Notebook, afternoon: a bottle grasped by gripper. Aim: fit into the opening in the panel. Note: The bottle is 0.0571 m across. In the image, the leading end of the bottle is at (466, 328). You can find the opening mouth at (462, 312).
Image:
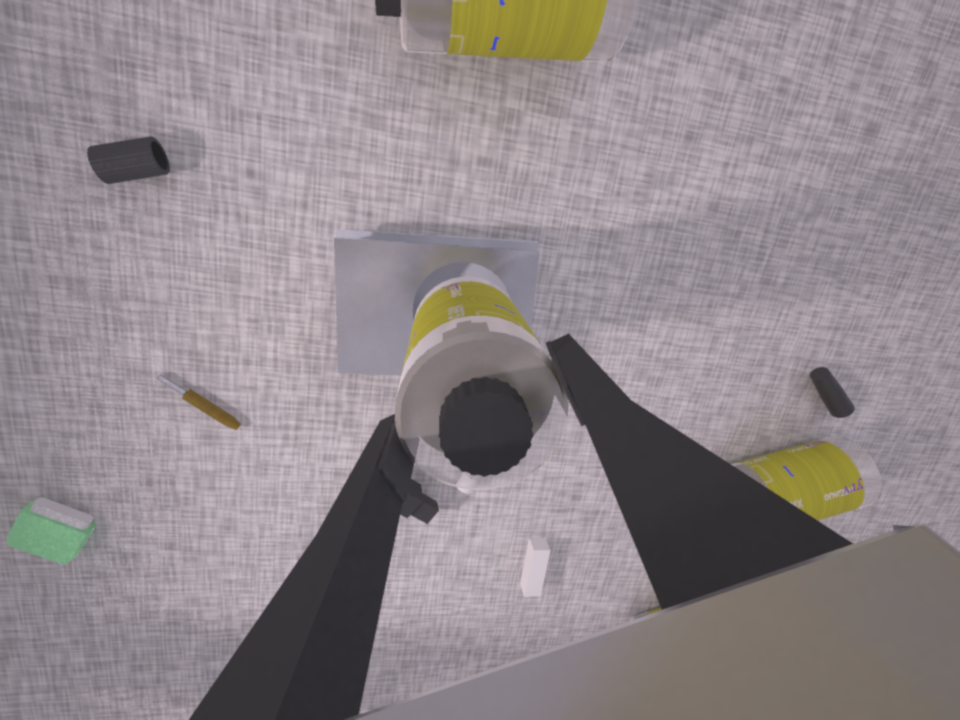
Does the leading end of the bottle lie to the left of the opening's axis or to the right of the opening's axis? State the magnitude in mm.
right, 1.3 mm
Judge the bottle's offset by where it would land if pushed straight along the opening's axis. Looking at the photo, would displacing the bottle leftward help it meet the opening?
Yes
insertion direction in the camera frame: [-0.06, -0.33, 0.94]
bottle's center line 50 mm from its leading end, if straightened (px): (471, 359)
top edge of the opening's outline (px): (462, 262)
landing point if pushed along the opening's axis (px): (464, 316)
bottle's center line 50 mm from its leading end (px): (472, 358)
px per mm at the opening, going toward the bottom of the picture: 1.6
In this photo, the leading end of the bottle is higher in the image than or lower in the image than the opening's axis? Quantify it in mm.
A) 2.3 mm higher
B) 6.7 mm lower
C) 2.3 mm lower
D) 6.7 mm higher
C
